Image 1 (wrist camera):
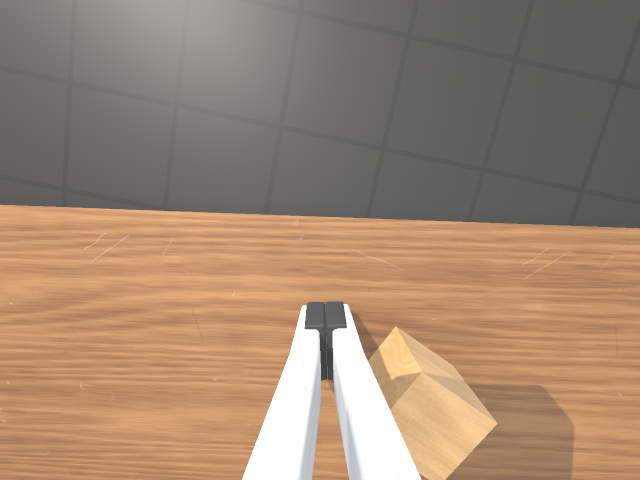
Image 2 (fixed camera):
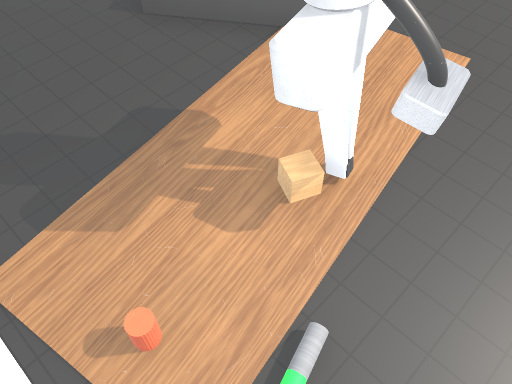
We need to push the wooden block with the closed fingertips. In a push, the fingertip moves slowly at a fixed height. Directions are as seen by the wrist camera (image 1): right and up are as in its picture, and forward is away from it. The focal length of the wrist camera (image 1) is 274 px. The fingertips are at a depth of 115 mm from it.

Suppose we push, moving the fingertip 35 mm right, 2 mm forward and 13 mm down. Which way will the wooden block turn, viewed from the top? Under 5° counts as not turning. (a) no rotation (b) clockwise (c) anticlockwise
b

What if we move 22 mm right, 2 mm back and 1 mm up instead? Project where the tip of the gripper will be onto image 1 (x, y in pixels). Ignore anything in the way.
(380, 326)
